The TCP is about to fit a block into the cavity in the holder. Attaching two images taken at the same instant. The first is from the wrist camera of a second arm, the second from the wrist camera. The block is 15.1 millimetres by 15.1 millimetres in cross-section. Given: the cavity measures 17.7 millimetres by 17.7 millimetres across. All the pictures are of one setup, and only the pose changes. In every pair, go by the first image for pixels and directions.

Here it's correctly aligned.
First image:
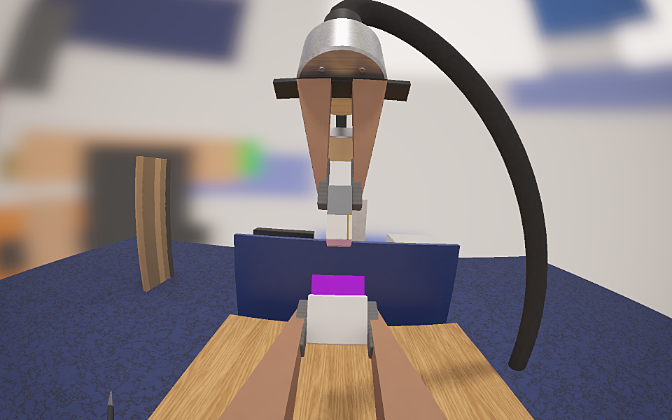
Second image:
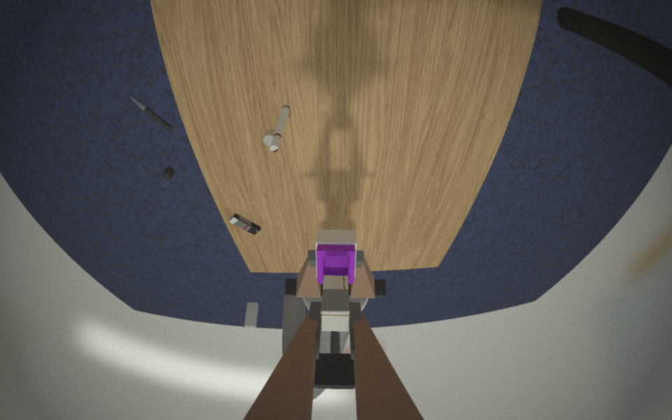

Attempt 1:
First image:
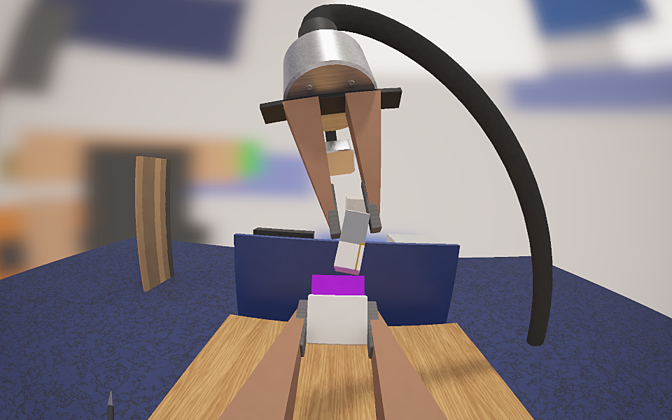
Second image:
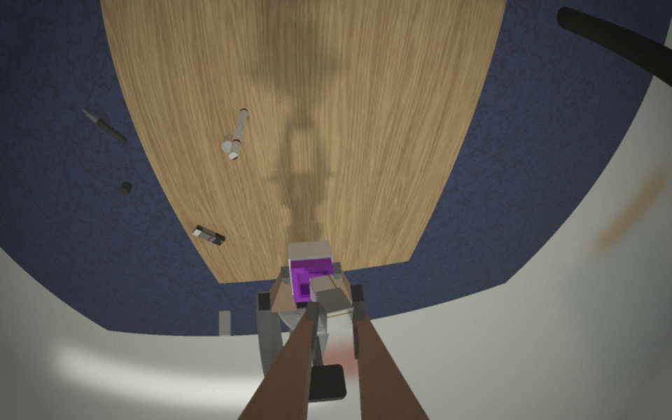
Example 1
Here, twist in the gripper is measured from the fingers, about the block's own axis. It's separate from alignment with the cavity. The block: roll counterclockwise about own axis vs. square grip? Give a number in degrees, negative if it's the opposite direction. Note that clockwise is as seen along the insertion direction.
0
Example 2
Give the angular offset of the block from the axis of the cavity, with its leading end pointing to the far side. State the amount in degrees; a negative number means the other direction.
0
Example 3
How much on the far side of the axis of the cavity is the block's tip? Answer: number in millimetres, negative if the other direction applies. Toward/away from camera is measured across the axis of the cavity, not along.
2.6
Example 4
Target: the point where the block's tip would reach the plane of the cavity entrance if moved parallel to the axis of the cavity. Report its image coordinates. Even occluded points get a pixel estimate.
(346, 280)
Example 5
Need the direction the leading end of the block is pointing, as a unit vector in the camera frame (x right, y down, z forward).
[-0.21, 0.90, -0.39]

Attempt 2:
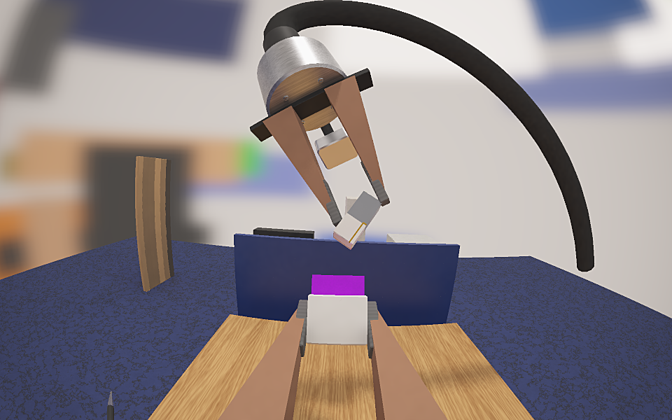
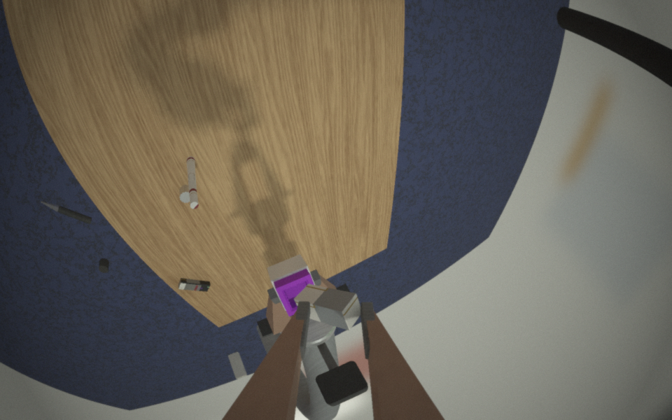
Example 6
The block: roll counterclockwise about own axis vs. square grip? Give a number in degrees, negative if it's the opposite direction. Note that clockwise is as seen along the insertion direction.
29
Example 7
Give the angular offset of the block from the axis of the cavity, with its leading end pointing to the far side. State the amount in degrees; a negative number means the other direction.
1
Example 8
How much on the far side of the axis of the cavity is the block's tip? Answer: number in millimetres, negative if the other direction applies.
13.7
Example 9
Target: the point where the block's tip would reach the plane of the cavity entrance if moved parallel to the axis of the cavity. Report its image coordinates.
(341, 282)
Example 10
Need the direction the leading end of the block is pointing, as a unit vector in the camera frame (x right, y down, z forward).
[-0.58, 0.75, -0.31]
